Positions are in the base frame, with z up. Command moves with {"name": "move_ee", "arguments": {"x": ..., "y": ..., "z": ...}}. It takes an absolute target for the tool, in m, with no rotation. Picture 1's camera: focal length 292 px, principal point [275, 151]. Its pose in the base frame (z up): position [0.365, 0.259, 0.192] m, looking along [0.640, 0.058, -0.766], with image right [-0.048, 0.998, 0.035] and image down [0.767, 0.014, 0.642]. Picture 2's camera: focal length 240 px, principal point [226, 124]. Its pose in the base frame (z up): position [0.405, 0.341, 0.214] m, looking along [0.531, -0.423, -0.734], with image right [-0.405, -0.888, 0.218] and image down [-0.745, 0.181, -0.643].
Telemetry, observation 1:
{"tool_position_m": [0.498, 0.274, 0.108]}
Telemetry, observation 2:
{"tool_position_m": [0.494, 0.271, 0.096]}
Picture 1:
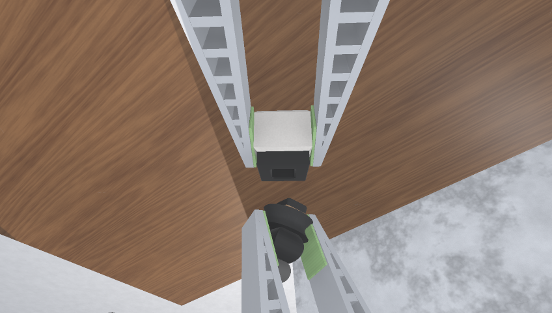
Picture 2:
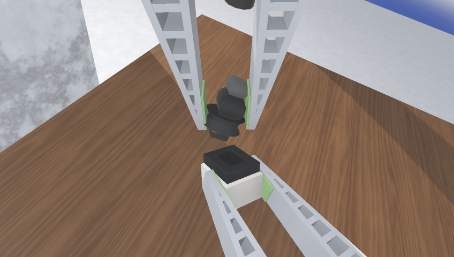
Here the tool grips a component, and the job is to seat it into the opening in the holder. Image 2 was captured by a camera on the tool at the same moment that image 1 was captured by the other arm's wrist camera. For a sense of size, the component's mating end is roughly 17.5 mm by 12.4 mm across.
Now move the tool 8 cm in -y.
{"name": "move_ee", "arguments": {"x": 0.494, "y": 0.191, "z": 0.096}}
